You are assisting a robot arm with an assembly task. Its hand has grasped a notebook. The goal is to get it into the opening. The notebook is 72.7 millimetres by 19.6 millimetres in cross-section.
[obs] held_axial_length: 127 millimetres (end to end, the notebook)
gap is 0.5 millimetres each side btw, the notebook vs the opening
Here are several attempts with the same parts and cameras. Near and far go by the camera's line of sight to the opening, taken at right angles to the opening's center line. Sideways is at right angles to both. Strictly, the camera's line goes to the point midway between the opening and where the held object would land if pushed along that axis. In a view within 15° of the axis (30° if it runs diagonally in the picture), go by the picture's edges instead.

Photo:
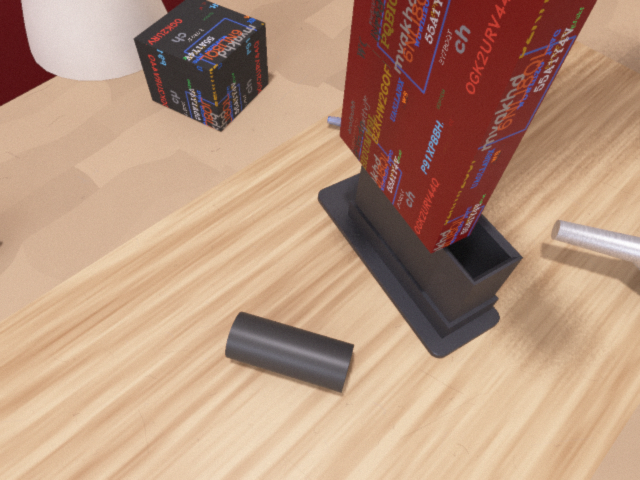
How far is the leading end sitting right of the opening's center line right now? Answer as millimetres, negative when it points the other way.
-18
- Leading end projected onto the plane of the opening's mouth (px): [397, 191]
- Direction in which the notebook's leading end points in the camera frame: [-0.05, 0.55, 0.83]

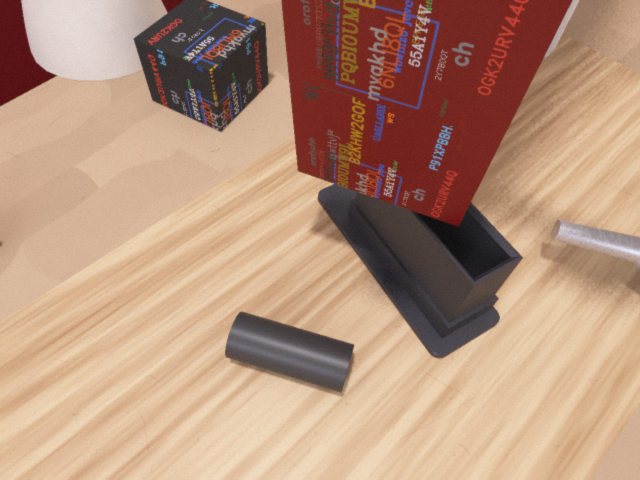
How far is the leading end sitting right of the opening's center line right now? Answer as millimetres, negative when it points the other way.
-26
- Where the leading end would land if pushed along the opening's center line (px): [380, 190]
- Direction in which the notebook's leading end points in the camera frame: [0.02, 0.45, 0.89]

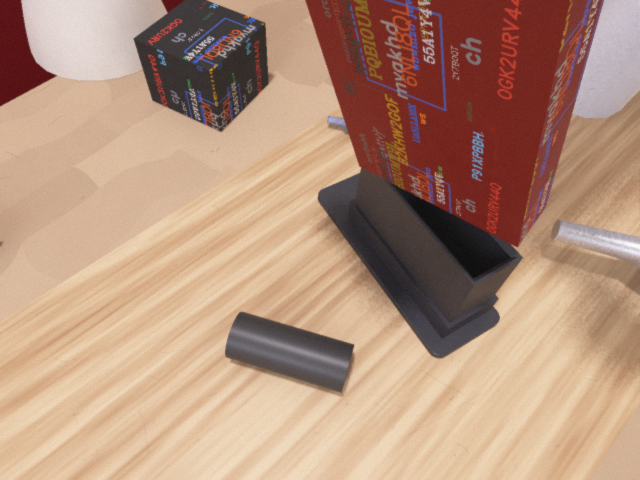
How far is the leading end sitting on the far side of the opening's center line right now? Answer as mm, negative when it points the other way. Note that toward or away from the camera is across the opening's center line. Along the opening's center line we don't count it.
-8
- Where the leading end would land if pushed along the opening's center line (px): [433, 215]
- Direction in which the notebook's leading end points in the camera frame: [0.26, 0.45, 0.85]

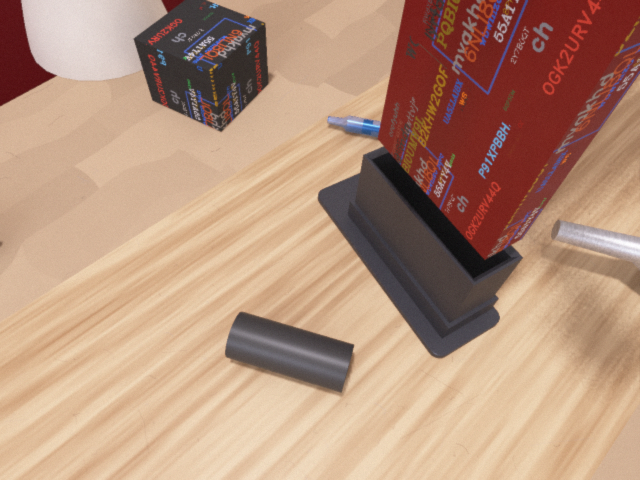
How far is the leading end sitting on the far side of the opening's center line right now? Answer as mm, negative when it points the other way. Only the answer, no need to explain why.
0
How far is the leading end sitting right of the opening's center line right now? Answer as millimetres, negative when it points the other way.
0
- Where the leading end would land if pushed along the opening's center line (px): [437, 202]
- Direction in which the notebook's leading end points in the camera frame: [-0.05, 0.55, 0.83]

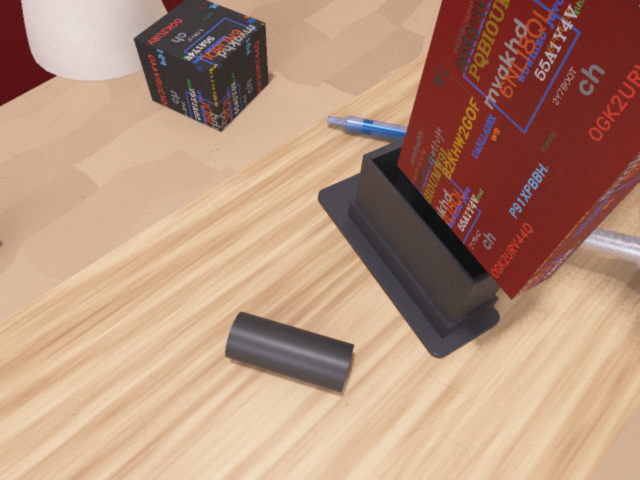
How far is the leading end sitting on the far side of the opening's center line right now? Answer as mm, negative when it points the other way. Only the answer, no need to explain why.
-12
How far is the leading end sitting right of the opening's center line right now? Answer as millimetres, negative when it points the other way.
14
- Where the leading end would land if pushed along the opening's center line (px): [459, 235]
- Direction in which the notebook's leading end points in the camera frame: [-0.05, 0.55, 0.84]

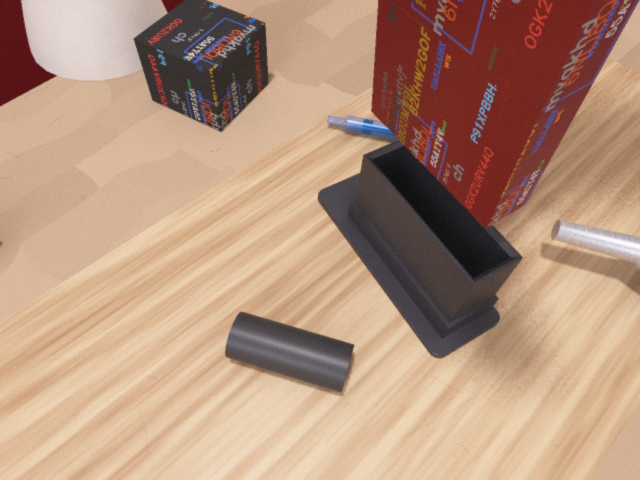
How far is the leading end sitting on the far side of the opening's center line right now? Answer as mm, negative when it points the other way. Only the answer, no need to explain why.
4
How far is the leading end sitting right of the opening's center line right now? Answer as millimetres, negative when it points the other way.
-5
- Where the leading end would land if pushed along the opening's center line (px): [428, 193]
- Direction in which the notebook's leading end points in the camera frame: [0.04, 0.51, 0.86]

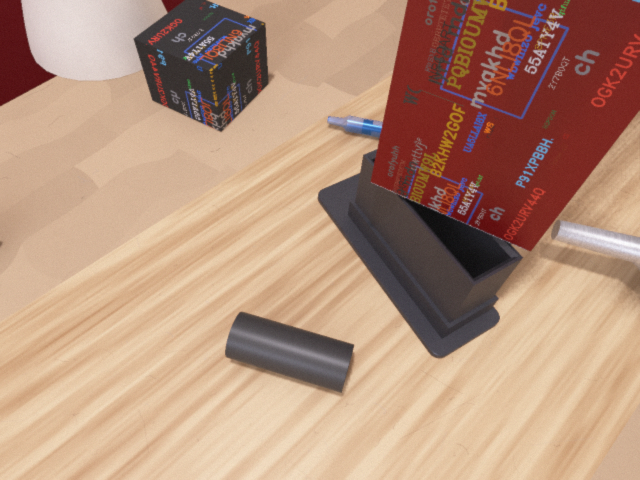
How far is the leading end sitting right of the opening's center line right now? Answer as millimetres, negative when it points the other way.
6
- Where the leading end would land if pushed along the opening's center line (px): [452, 204]
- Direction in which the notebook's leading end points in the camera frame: [-0.05, 0.55, 0.83]
